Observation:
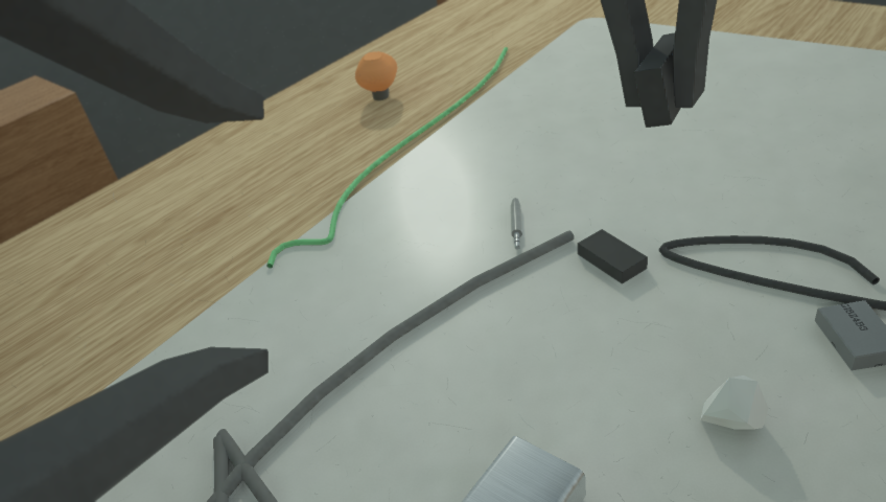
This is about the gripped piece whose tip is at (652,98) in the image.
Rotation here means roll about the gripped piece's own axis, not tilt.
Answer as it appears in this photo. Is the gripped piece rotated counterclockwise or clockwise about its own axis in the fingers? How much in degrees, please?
8 degrees counterclockwise
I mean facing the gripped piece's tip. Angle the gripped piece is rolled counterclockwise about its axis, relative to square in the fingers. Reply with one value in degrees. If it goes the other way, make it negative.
8
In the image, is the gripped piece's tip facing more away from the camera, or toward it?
Toward
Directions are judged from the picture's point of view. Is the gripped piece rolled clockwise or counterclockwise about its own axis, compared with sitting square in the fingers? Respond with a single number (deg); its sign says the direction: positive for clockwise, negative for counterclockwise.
-8
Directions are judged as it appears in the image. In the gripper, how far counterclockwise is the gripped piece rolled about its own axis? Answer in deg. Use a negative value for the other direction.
8
